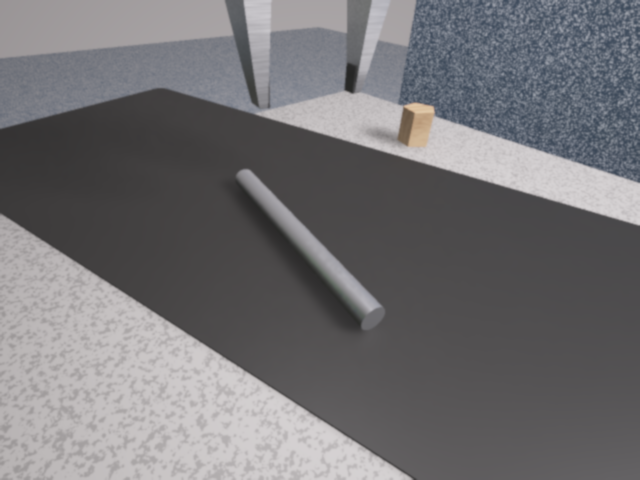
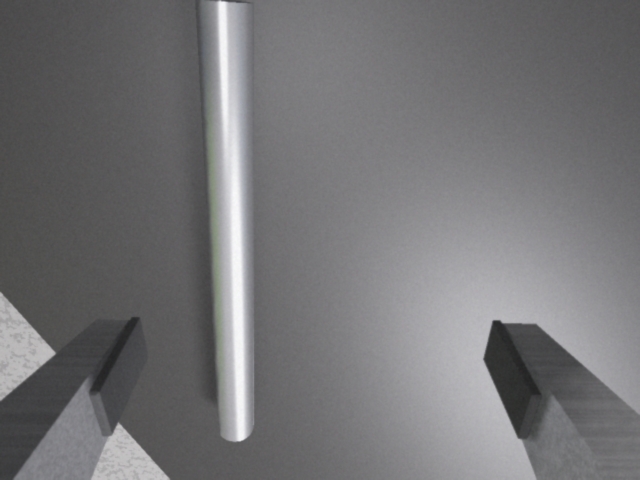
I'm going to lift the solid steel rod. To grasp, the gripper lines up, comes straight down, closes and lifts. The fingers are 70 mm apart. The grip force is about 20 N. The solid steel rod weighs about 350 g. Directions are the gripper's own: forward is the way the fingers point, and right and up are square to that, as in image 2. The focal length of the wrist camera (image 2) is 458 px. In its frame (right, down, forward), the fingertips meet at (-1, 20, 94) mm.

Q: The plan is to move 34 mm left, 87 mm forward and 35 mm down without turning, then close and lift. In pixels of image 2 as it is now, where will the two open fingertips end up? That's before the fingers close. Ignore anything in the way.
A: (147, 259) and (319, 261)

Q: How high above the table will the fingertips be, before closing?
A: 5 mm

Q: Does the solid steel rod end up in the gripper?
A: Yes

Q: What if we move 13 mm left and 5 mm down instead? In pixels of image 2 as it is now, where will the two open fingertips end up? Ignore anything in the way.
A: (89, 354) and (422, 357)

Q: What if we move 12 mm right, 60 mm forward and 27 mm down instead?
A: (249, 281) and (450, 283)

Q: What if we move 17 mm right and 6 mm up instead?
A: (225, 313) and (577, 316)

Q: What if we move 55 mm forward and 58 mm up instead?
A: (178, 8) and (460, 12)

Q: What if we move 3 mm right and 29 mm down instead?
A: (177, 432) and (474, 435)

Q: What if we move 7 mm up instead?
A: (138, 307) and (493, 310)

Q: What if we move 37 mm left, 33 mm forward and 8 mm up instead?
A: (41, 226) and (310, 229)

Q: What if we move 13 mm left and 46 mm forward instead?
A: (153, 231) and (392, 233)
